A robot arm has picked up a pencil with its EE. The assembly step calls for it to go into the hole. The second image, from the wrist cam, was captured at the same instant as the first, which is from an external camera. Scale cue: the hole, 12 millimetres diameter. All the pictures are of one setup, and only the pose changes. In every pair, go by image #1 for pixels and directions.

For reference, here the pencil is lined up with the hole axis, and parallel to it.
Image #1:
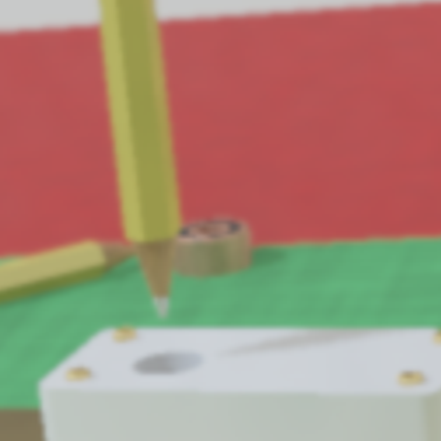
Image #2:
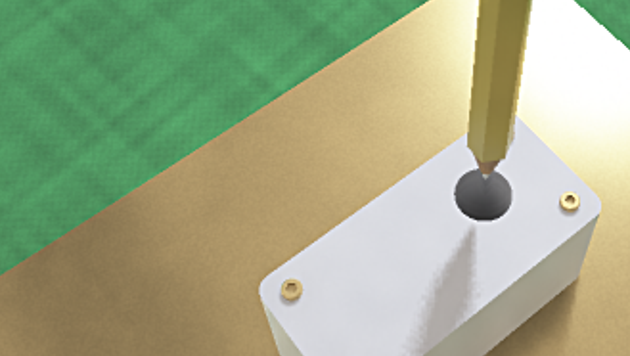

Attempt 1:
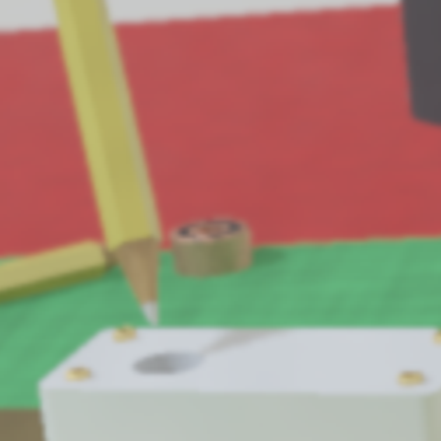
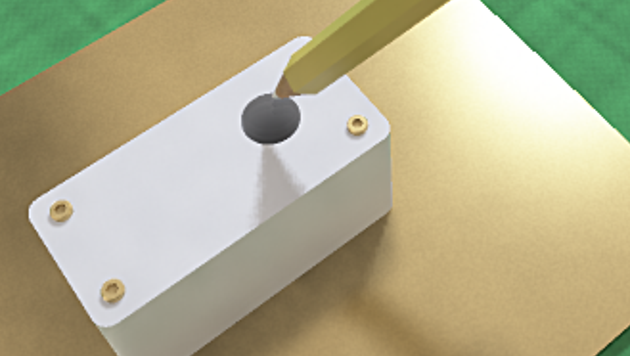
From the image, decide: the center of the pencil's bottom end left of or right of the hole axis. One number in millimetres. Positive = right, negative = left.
-1.6
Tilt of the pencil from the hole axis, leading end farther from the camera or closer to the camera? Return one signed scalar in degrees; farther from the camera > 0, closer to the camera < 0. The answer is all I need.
-32
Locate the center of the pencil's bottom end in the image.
(154, 325)
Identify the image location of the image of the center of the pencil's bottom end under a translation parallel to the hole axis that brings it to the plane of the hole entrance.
(158, 363)

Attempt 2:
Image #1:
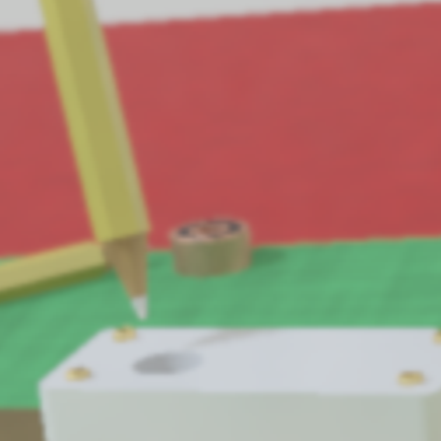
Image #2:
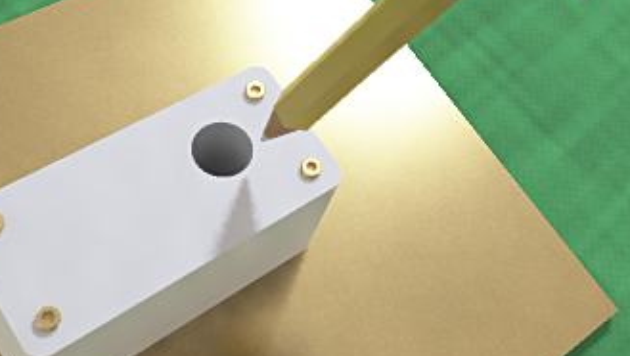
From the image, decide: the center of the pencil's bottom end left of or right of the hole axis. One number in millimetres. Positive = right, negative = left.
-3.2
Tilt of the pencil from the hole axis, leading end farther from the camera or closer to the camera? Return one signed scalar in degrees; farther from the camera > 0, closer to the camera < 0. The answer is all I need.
-15
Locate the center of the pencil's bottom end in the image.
(143, 318)
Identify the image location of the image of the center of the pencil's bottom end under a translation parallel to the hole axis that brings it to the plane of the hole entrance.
(147, 354)

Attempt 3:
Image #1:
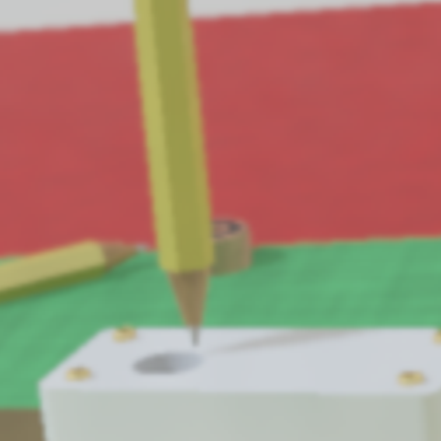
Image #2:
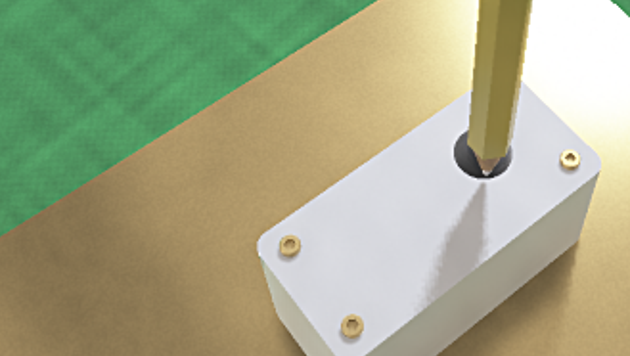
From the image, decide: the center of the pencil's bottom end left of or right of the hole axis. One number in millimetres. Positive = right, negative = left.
4.6
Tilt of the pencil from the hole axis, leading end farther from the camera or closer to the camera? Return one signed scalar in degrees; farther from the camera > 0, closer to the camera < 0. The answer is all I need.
0
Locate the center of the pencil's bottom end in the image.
(195, 345)
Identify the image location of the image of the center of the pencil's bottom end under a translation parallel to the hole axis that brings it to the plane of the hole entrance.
(196, 354)

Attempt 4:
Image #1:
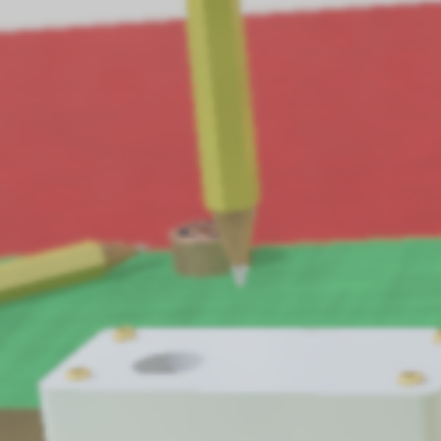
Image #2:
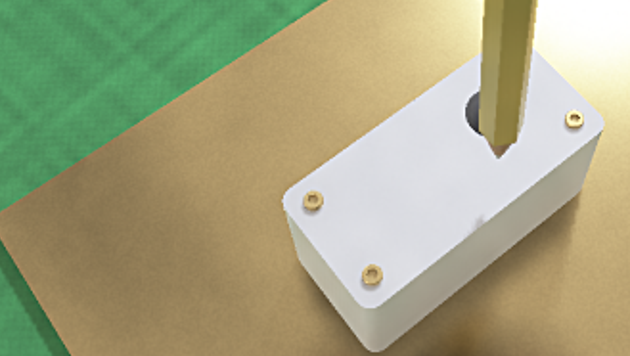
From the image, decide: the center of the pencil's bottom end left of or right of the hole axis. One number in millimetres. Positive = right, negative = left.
12.9
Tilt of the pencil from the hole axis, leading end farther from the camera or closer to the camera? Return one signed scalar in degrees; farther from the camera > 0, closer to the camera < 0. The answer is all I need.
2
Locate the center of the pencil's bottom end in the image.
(241, 284)
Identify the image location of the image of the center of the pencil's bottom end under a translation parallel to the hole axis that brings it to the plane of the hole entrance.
(247, 341)
